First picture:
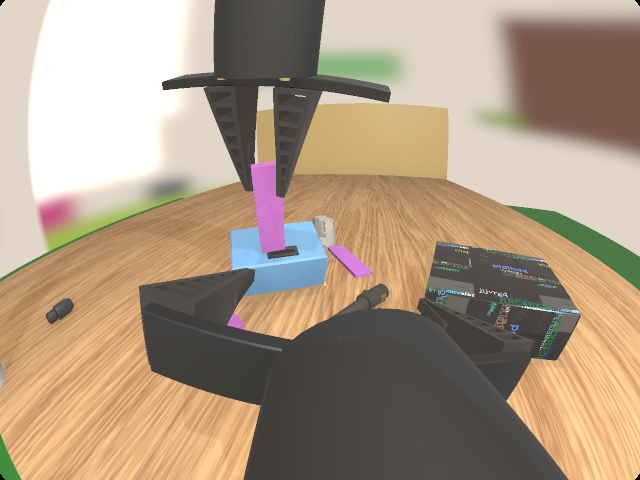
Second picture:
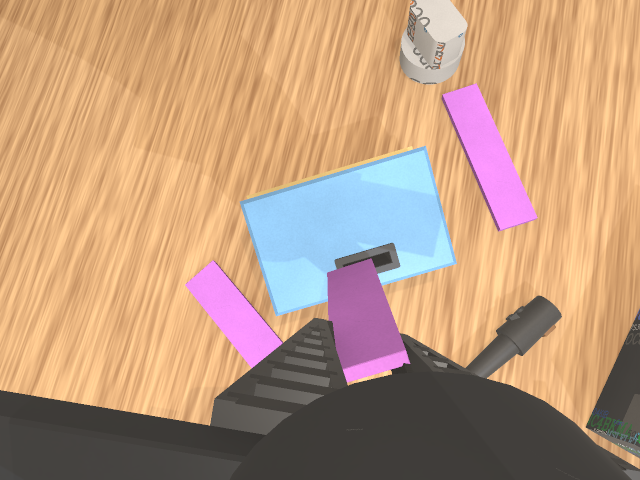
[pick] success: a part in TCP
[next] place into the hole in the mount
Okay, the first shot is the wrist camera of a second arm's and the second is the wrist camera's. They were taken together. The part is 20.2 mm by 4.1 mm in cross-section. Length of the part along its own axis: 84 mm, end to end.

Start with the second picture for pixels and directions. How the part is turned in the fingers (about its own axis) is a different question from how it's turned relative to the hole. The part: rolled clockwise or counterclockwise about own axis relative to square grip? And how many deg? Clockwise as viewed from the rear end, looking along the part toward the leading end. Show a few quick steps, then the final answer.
Across its leading end, its midline runs from [328, 276] to [372, 262]
Square in the fingers, that would run from [327, 265] to [373, 273]
So it's rolled about 30° counterclockwise
Answer: 30° counterclockwise
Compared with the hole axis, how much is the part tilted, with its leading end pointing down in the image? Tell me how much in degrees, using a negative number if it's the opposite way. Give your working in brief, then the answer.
Leading end at [350, 269]
50 mm back along its center line: [359, 315]
If it were straight, that would be at [361, 298]
The difference has a component of 17.2 px down in the image
At about 2.98 px/mm, that's 17.2 / 2.98 = 5.8 mm
Its rear end leans asin(5.8 / 50) = 7° that way, so its leading end points up in the image
Answer: -7
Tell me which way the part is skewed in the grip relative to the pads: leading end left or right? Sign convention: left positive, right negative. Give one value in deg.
-1
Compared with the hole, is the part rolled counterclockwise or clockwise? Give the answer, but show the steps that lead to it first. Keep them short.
Across its leading end, its midline runs from [328, 276] to [372, 262]
Matched to the hole, that would run from [328, 275] to [373, 263]
So it's rolled about 2° counterclockwise
Answer: Counterclockwise
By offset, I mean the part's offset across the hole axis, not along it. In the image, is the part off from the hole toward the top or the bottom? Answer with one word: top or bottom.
bottom
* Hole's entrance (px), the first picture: [282, 251]
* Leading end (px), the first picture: [273, 249]
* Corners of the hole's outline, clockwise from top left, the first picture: [270, 251], [293, 247], [294, 251], [271, 254]
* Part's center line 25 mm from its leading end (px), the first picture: [271, 229]
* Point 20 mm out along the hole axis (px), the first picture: [282, 233]
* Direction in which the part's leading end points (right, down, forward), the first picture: [-0.07, 0.67, 0.74]
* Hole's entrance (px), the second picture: [367, 263]
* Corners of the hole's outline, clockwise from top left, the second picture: [343, 265], [388, 251], [391, 262], [346, 275]
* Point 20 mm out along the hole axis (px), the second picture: [372, 272]
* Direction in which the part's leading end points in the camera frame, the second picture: [0.01, -0.24, 0.97]
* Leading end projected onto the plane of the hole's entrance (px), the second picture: [350, 268]
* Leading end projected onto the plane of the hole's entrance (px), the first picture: [273, 252]
